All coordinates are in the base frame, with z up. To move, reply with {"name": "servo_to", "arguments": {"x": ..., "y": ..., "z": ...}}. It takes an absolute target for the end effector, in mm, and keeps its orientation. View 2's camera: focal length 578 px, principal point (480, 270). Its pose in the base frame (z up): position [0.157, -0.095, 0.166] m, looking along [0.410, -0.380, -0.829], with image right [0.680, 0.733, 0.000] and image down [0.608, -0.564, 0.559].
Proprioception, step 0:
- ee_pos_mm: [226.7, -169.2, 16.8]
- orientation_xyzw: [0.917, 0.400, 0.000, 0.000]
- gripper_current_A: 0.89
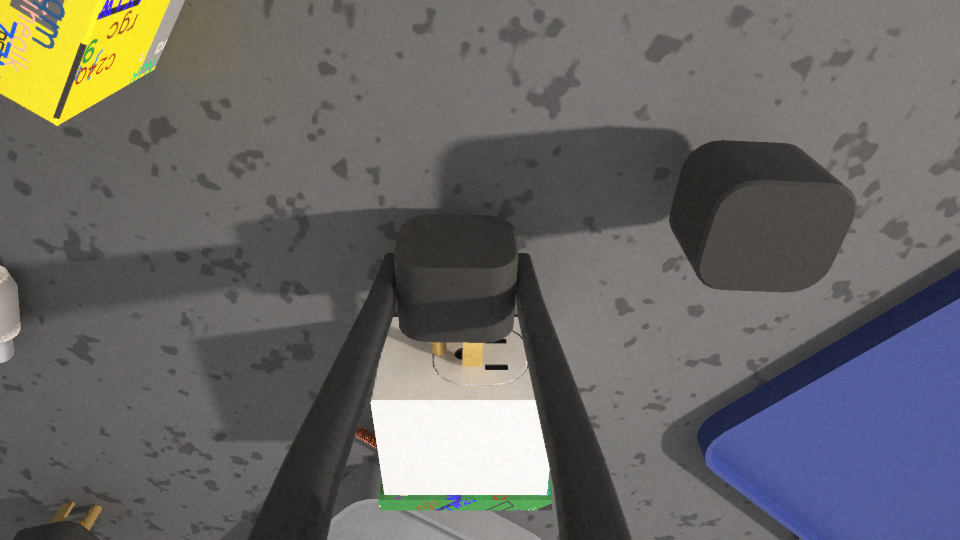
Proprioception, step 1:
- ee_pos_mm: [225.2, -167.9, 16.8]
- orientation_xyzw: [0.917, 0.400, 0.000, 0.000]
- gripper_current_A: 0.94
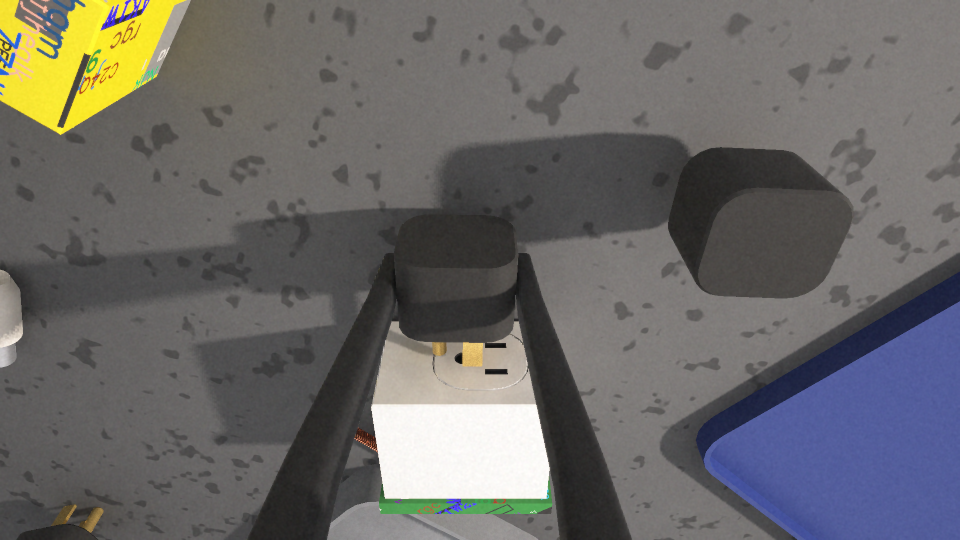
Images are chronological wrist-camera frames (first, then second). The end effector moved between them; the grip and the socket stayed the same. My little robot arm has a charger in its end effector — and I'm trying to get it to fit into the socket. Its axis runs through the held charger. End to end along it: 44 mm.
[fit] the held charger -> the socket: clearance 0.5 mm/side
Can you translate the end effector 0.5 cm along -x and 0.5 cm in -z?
{"name": "servo_to", "arguments": {"x": 220.2, "y": -167.9, "z": 11.8}}
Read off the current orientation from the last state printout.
[0.917, 0.400, 0.000, 0.000]
